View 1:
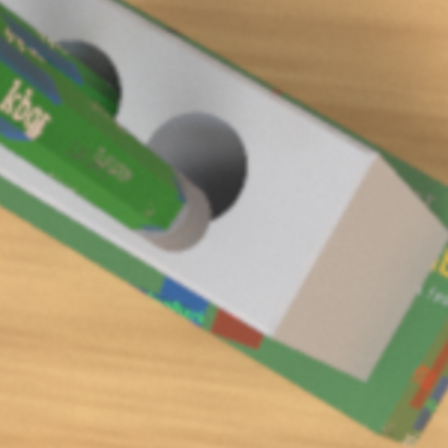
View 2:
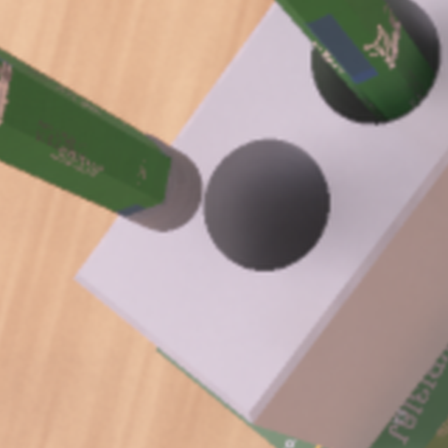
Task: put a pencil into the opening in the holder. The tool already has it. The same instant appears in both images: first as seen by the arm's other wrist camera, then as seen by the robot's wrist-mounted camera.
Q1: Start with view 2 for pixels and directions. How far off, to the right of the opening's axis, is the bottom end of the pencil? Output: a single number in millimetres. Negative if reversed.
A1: -8.1
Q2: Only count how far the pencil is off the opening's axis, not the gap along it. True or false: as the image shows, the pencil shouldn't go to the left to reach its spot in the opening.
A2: True
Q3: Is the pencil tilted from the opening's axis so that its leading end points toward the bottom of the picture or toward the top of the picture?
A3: Up
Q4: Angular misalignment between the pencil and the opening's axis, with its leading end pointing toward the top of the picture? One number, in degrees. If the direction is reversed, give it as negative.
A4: 2.8
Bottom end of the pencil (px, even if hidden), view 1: x=178, y=218
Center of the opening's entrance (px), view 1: x=193, y=168
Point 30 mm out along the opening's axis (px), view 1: x=95, y=99
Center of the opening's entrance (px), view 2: x=266, y=205
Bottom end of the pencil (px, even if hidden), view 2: x=166, y=191
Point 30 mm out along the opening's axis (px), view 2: x=170, y=134
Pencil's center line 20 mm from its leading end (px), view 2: x=94, y=154
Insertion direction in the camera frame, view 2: [0.18, -0.02, 0.98]
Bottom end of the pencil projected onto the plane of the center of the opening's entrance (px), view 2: x=193, y=209
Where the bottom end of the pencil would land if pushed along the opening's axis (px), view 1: x=202, y=233
